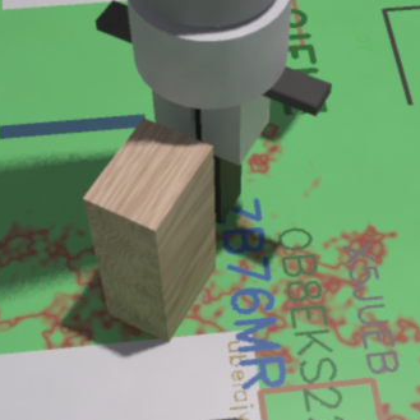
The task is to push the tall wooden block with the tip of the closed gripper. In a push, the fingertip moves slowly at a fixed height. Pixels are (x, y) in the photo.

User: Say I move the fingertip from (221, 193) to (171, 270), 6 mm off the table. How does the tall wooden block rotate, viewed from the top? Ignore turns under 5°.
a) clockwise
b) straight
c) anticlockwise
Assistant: b

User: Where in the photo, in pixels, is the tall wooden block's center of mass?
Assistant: (157, 236)

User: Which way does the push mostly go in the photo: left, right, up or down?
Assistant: down
